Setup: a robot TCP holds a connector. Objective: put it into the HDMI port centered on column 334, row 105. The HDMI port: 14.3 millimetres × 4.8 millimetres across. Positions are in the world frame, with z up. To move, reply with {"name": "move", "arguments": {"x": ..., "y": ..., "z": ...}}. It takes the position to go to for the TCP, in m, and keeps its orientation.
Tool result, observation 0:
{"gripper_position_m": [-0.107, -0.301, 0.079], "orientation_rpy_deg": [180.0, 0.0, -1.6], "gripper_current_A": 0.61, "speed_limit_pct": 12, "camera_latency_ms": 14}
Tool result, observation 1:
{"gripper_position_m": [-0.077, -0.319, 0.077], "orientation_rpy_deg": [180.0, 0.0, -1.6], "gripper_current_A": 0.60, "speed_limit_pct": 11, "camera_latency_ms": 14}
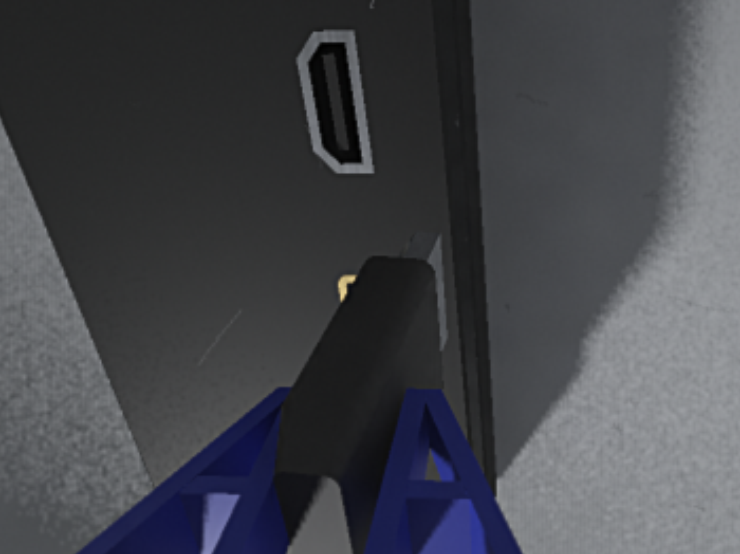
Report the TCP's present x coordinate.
-0.077 m
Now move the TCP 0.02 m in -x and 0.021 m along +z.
{"name": "move", "arguments": {"x": -0.097, "y": -0.319, "z": 0.098}}
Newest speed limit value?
11%
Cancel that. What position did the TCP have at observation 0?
[-0.107, -0.301, 0.079]
